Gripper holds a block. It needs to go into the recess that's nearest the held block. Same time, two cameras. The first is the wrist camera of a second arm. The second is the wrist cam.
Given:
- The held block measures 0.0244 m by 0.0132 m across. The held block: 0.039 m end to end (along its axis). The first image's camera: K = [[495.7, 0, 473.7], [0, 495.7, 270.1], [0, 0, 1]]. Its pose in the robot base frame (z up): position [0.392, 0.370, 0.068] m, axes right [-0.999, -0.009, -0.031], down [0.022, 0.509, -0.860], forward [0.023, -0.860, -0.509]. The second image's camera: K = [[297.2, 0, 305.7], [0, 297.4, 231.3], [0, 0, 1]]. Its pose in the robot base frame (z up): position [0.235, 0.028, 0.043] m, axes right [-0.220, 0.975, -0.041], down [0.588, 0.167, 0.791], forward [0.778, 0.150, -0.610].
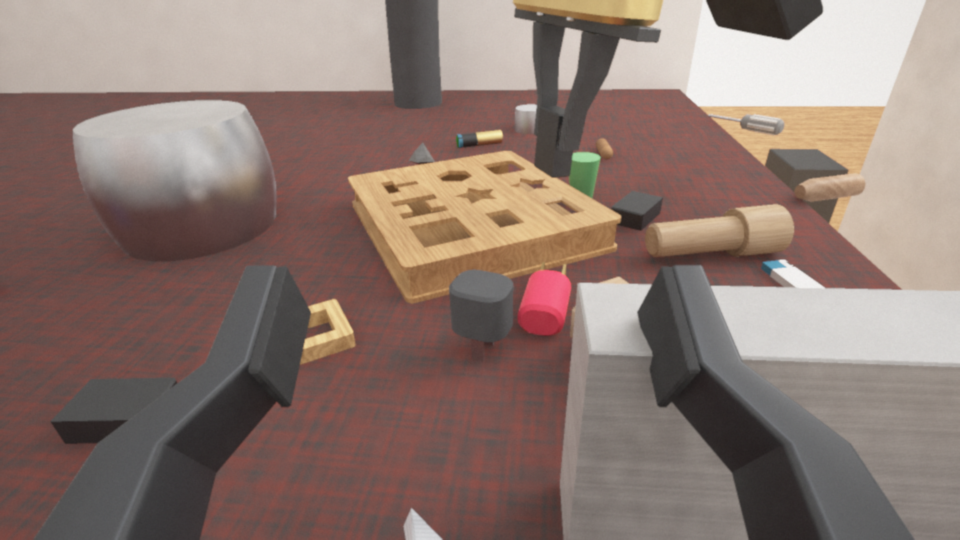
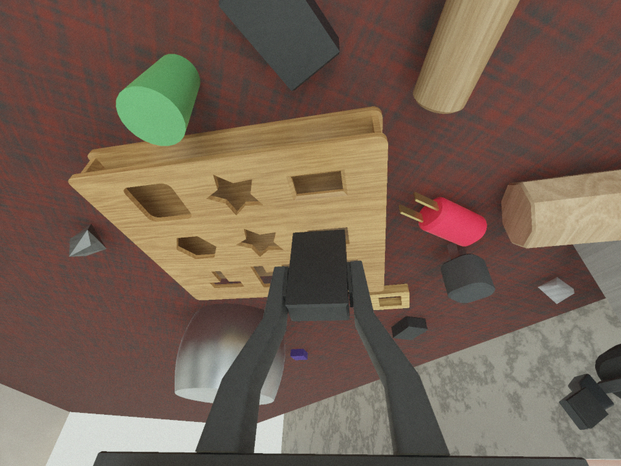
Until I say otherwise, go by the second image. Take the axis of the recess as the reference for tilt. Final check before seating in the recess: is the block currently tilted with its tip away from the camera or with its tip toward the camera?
It is tilted with its tip 4° away from the camera.
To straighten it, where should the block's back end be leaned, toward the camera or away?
It should be leaned away from the camera.
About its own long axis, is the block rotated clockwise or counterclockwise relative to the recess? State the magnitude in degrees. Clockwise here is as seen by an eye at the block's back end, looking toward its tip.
clockwise, 2 degrees
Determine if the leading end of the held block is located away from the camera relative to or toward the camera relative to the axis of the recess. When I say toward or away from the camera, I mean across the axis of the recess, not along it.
away
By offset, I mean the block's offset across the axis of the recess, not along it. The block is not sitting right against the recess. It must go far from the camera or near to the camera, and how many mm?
Near to the camera, by 10 mm.
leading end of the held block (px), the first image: (551, 171)
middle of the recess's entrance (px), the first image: (562, 205)
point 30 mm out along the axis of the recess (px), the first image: (565, 163)
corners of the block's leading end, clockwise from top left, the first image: (535, 167), (550, 166), (567, 176), (552, 178)
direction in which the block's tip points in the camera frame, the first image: [-0.04, 0.87, 0.49]
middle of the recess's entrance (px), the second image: (317, 186)
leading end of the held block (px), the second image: (320, 238)
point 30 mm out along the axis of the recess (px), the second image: (316, 232)
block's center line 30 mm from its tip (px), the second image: (318, 293)
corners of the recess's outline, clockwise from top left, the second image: (290, 178), (340, 173), (343, 193), (296, 198)
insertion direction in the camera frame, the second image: [0.04, -0.79, 0.61]
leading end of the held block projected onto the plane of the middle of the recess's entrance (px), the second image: (320, 200)
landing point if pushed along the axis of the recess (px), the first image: (549, 208)
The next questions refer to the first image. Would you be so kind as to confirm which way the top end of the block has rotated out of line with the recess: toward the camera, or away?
Away
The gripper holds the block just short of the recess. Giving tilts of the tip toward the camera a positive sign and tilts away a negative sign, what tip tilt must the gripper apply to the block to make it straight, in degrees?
-2°
